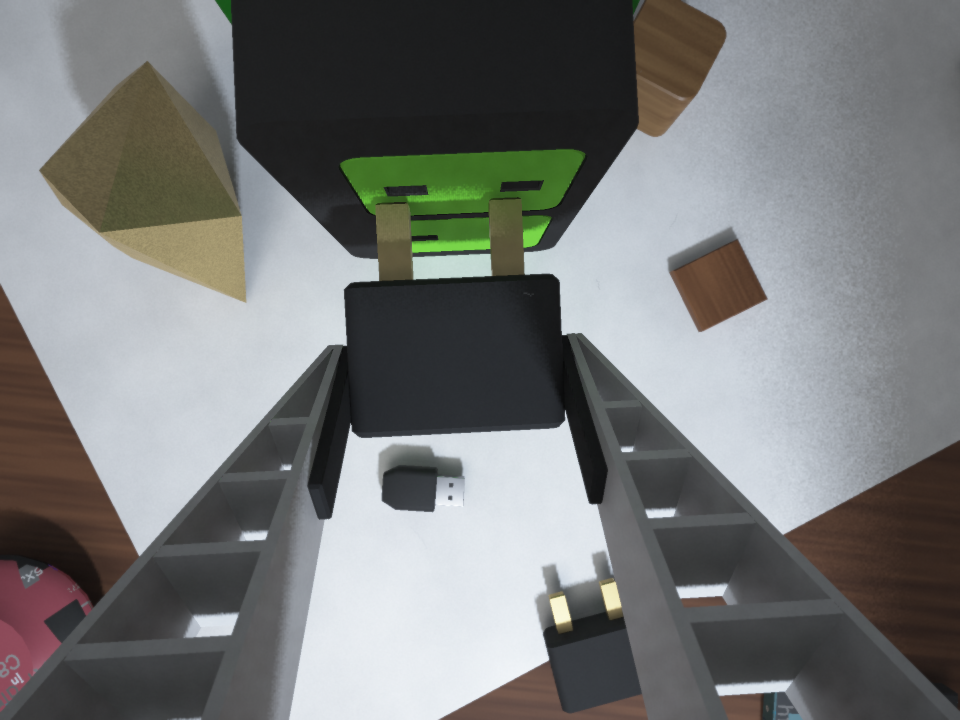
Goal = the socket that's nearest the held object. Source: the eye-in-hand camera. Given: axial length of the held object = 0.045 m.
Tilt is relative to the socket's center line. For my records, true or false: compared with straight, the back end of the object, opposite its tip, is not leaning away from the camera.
False

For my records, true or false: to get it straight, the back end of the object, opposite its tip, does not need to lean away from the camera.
True

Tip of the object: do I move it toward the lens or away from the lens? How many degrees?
Away from the lens, 3.2°

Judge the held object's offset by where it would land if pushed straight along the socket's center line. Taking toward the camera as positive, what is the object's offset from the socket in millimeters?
-3.3 mm

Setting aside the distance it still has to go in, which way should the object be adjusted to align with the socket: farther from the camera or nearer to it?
Nearer

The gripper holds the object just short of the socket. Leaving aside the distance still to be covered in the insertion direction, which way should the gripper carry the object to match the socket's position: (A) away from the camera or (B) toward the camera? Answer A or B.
B

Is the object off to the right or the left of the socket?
It's off to the left.

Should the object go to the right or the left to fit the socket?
It should go to the right.
